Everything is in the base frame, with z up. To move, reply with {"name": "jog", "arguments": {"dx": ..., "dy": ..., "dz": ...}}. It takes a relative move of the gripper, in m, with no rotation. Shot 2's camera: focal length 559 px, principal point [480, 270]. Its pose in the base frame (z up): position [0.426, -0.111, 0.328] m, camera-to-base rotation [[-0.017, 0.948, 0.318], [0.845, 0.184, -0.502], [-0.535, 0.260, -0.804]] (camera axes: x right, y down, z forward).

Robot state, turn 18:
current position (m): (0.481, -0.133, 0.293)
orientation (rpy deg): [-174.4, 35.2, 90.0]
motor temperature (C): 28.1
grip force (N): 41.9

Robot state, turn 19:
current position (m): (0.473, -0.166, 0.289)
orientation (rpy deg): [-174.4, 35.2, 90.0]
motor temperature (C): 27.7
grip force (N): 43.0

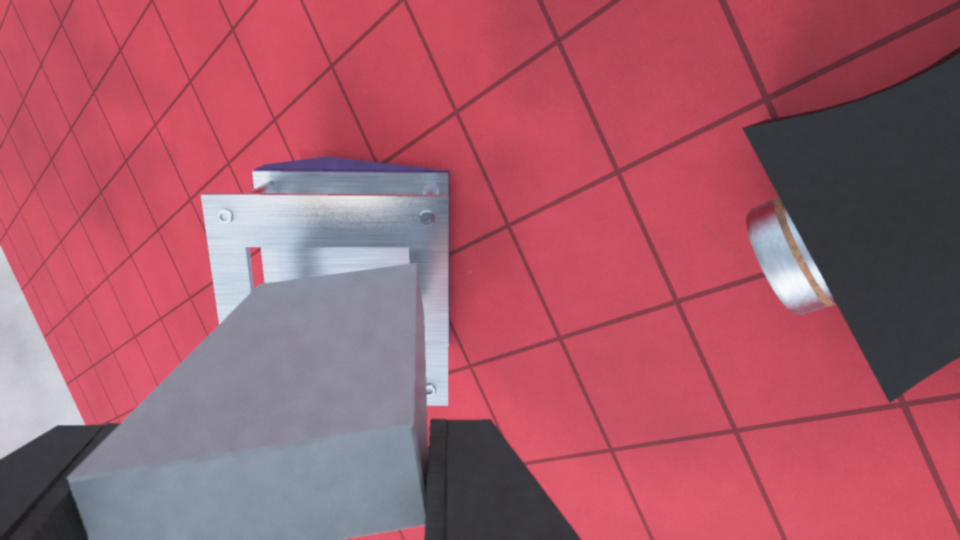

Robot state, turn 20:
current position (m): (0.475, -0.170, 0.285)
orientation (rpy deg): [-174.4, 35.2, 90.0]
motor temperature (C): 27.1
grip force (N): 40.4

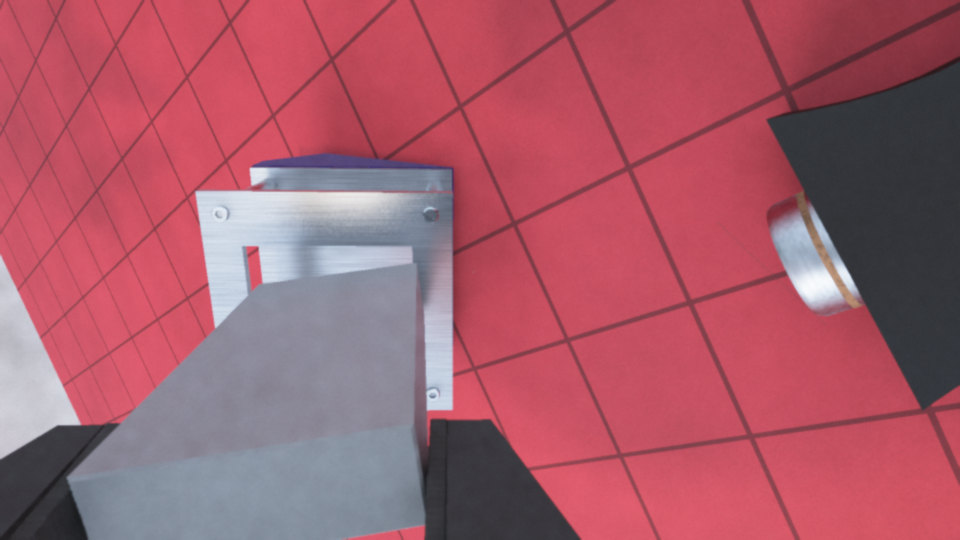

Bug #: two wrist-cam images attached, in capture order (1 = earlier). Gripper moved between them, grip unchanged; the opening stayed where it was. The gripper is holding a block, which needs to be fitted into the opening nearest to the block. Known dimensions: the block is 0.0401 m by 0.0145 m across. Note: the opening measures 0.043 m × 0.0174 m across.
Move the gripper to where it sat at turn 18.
{"name": "jog", "arguments": {"dx": 0.006, "dy": 0.037, "dz": 0.008}}
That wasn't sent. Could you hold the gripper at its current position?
{"name": "jog", "arguments": {"dx": 0.000, "dy": 0.000, "dz": 0.000}}
